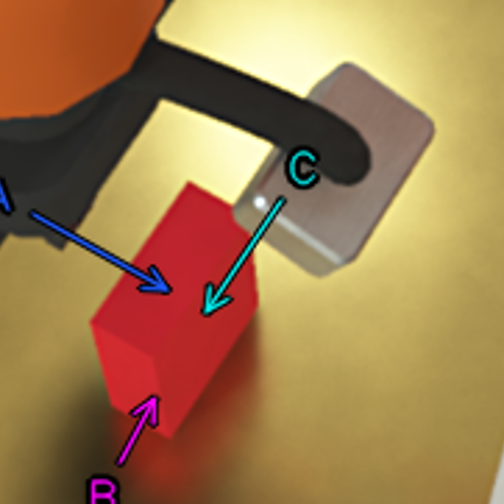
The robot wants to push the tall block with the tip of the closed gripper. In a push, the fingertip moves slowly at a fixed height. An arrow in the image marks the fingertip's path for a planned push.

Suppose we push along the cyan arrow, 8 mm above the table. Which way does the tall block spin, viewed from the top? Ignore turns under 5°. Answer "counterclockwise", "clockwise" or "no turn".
no turn
